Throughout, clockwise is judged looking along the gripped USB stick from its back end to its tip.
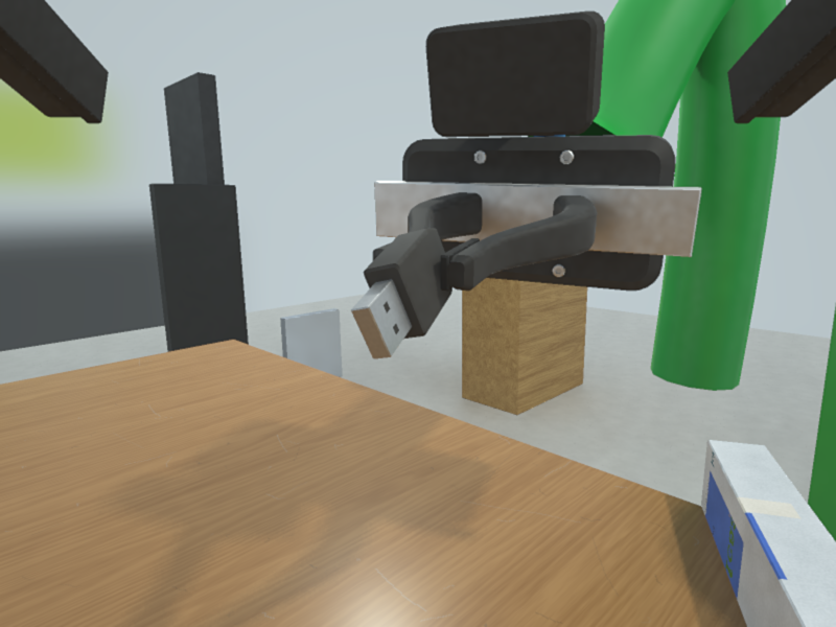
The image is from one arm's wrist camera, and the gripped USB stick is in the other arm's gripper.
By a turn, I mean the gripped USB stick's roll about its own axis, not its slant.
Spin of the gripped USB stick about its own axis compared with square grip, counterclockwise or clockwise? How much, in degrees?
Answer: clockwise, 15 degrees
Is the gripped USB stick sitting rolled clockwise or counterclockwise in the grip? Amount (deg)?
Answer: clockwise, 15 degrees
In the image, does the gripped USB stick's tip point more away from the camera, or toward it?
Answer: toward
